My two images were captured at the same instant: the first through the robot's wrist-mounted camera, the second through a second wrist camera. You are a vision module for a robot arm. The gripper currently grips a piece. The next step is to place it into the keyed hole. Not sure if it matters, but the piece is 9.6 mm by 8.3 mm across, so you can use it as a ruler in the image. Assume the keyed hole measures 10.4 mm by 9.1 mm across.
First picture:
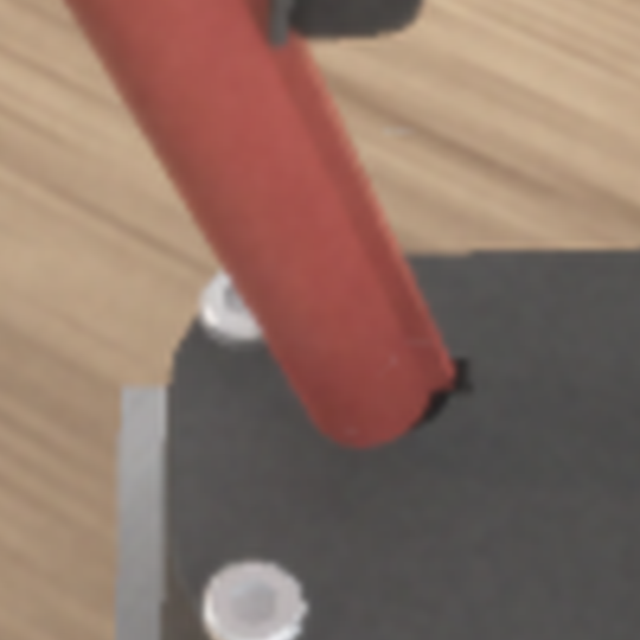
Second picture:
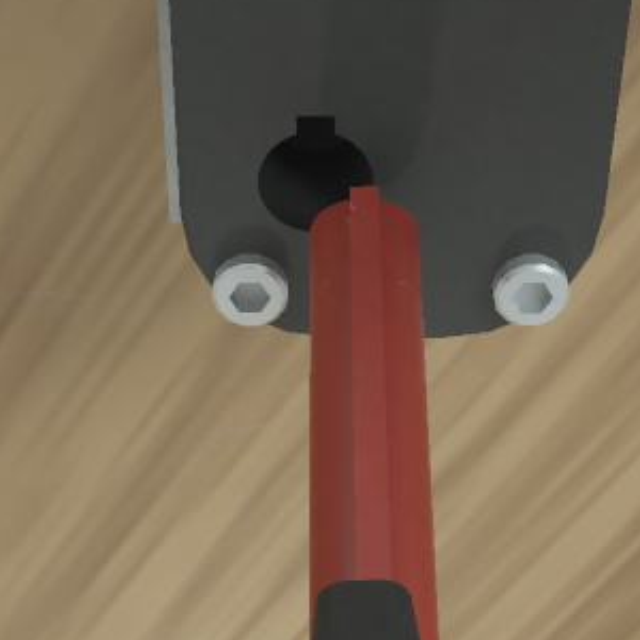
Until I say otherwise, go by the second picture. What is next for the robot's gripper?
Tilt the piece's back end 21° closer to the camera, pivoting on its tip. Shift the piece 3.6 mm left and 2.1 mm closer to the camera. Then guide it straight in.
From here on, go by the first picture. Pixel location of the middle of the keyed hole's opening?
(387, 376)
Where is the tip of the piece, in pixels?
(369, 390)
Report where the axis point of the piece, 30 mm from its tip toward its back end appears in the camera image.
(223, 115)
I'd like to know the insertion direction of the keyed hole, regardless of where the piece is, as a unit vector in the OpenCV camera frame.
[0.01, 0.71, 0.70]
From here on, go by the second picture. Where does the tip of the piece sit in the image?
(364, 232)
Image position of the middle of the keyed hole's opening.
(315, 182)
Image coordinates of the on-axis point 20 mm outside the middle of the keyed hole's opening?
(317, 326)
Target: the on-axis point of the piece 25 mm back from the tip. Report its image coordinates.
(371, 524)
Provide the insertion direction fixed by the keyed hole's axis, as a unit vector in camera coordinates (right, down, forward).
[-0.01, -0.55, 0.84]
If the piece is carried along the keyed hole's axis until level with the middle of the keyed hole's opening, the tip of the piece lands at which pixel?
(362, 203)
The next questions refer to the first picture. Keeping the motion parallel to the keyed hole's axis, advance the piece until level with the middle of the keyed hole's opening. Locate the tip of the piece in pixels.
(362, 423)
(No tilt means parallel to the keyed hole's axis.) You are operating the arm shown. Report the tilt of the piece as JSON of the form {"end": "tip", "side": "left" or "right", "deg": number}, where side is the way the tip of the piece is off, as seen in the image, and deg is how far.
{"end": "tip", "side": "right", "deg": 20}
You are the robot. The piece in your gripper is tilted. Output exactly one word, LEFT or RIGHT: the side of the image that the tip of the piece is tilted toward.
RIGHT
